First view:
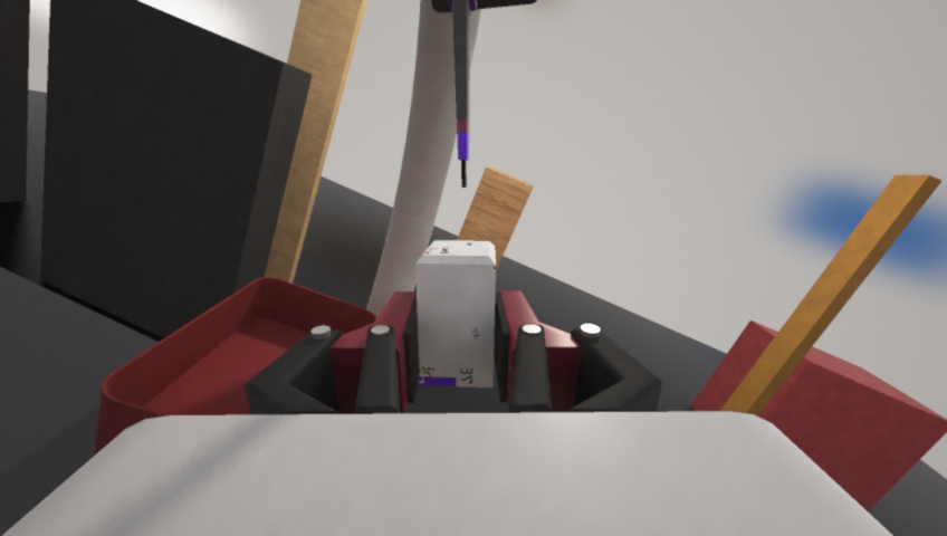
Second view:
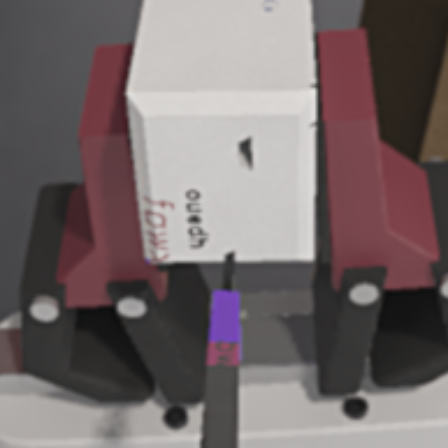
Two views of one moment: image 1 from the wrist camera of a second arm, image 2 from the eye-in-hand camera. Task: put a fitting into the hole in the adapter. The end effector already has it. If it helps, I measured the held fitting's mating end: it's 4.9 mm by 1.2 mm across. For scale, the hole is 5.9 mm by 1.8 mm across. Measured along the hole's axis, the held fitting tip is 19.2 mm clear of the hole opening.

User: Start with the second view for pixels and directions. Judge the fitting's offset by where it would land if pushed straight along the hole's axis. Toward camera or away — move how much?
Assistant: 2 mm toward the camera.
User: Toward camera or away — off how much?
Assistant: 2 mm away from the camera.
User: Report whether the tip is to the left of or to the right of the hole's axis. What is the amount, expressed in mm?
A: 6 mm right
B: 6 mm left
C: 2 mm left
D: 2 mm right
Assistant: C
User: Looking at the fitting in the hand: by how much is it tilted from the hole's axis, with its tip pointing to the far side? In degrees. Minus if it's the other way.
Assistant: +2
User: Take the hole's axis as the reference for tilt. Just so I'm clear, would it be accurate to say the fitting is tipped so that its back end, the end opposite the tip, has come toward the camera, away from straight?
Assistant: Yes
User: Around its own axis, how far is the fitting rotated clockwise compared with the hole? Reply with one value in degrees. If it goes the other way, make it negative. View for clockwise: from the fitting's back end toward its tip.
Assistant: +2
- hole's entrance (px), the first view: (469, 244)
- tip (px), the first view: (464, 187)
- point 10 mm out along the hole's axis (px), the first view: (469, 215)
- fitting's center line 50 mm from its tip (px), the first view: (461, 16)
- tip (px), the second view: (229, 264)
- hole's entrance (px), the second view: (245, 153)
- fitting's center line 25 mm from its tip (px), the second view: (221, 429)
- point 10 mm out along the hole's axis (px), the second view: (244, 203)
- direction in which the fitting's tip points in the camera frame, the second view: [-0.08, -0.60, 0.80]
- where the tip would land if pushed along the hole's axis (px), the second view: (232, 163)
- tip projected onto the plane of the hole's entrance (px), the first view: (463, 244)
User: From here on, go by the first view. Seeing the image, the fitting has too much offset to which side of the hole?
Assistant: The left
